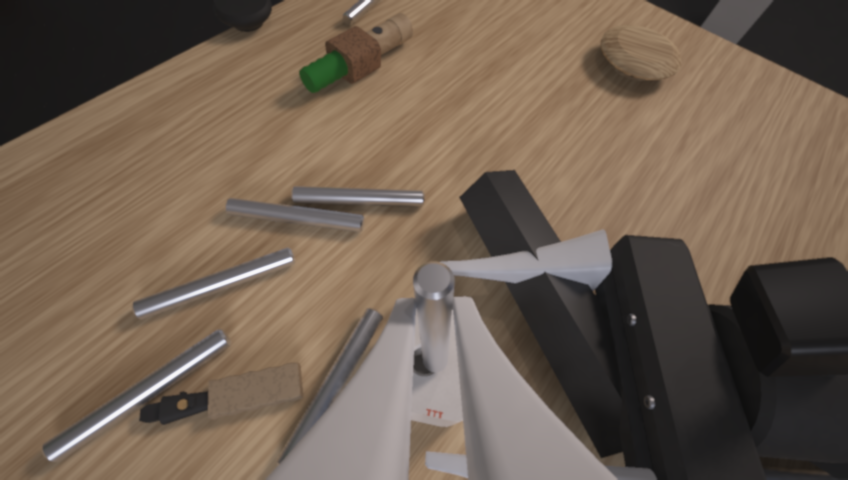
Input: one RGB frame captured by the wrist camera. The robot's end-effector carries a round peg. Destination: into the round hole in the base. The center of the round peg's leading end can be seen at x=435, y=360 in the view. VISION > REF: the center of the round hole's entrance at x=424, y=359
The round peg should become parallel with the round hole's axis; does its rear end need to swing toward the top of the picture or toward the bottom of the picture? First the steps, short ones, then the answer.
Bottom at x=435, y=360
50 mm back along its center line: x=434, y=318
If it were straight, that would be at x=452, y=326
The difference has a component of 7.0 px toward the top of the picture
At about 3.23 px/mm, that's 7.0 / 3.23 = 2.2 mm
Its rear end leans asin(2.2 / 50) = 3° that way, so its bottom points toward the bottom of the picture
Answer: Down
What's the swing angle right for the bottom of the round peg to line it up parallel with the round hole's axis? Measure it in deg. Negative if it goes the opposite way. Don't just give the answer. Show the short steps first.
Bottom at x=435, y=360
50 mm back along its center line: x=434, y=318
If it were straight, that would be at x=452, y=326
The difference has a component of 17.8 px left
At about 3.27 px/mm, that's 17.8 / 3.27 = 5.4 mm
Its rear end leans asin(5.4 / 50) = 6° that way, so its bottom points right
Answer: -6
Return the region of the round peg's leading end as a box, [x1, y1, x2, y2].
[425, 350, 445, 370]
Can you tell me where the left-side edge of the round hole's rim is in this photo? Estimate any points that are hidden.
x=410, y=359
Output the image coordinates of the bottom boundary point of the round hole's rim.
x=424, y=373
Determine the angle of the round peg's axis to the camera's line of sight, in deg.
14°
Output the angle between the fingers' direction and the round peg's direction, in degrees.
53°
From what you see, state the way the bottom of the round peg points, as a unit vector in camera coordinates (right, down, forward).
[0.03, 0.51, 0.86]
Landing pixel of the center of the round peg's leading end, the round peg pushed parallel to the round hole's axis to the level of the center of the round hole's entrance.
x=434, y=361
